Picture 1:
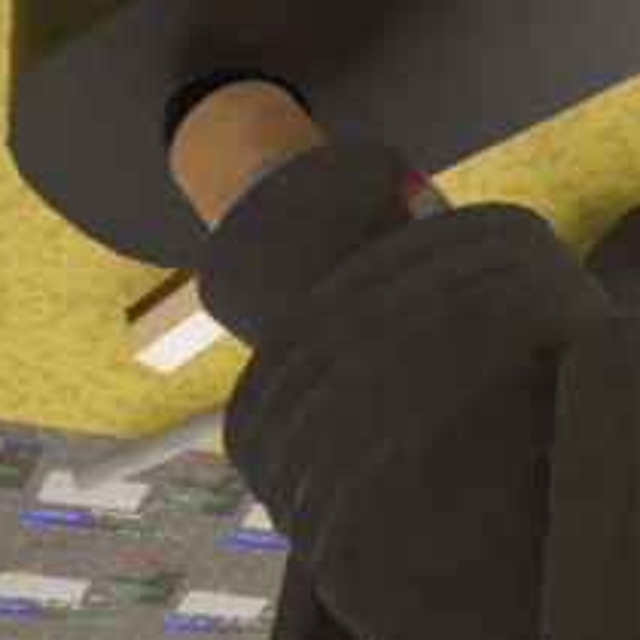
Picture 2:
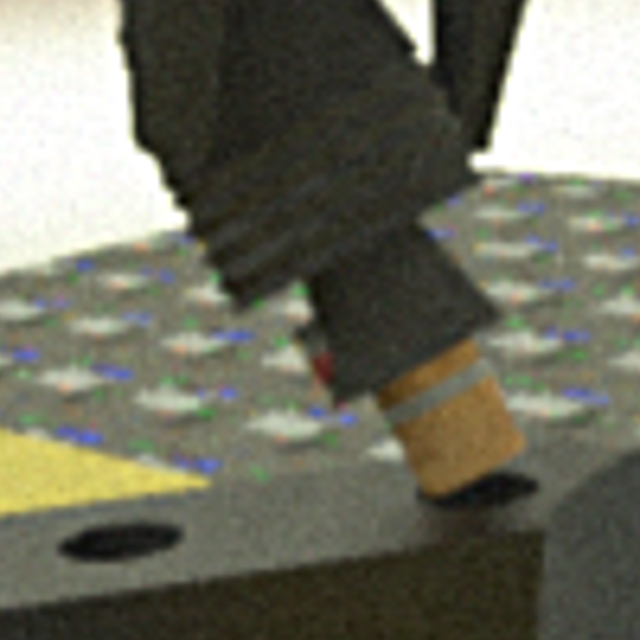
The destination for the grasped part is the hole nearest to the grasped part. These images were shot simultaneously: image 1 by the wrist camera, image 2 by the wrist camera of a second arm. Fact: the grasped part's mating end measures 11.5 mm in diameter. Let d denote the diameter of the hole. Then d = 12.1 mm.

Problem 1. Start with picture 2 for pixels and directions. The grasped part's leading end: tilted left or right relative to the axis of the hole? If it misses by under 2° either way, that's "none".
Right
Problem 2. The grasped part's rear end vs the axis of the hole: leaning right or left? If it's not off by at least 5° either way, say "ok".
Left
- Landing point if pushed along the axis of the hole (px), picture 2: (477, 494)
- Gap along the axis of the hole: 3 mm
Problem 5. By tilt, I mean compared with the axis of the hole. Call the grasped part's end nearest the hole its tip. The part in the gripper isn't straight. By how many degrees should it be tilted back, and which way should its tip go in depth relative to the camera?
11°, tip away from the camera
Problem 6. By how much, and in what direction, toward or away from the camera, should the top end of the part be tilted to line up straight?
11° toward the camera
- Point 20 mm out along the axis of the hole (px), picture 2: (463, 295)
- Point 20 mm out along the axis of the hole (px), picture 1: (255, 321)
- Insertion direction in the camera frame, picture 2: [0.08, 0.91, 0.40]
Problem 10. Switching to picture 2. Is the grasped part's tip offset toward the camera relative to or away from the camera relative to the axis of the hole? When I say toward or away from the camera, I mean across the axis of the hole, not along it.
Toward
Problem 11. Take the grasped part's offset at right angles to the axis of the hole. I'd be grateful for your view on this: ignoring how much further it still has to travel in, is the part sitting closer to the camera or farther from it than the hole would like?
closer
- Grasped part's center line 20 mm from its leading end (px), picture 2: (382, 293)
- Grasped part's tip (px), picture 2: (476, 470)
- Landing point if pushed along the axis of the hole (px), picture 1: (230, 114)
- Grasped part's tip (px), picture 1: (232, 137)
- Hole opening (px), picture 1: (238, 129)
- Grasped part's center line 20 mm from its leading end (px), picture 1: (363, 309)
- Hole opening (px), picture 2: (477, 489)
